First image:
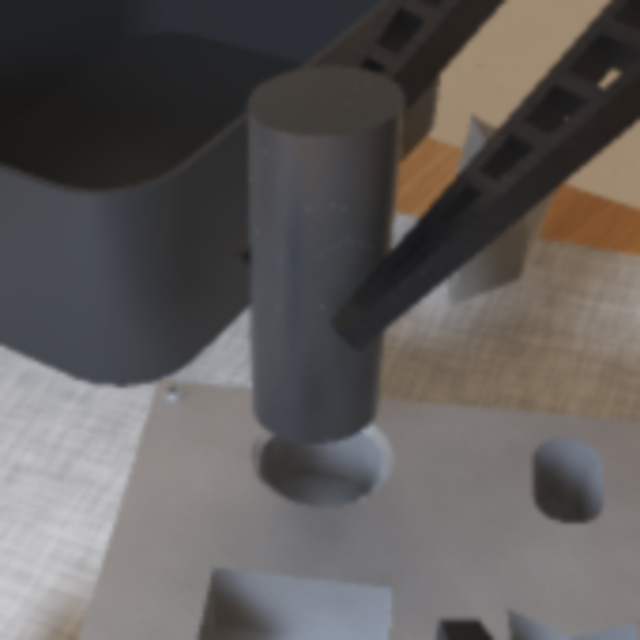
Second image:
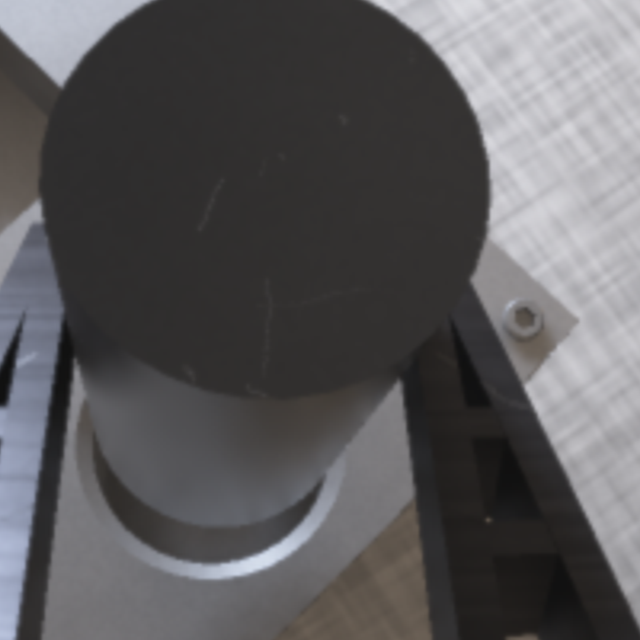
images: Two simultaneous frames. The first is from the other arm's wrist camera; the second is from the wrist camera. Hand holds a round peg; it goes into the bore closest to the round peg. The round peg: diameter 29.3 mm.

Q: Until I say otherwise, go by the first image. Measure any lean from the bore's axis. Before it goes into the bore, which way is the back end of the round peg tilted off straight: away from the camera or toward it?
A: The back end is tilted 2.9° away from the camera.
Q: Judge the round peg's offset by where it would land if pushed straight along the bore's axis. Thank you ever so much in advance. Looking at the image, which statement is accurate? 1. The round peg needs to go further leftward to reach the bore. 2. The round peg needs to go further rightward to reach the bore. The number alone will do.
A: 2
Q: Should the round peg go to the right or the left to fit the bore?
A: It should go to the right.
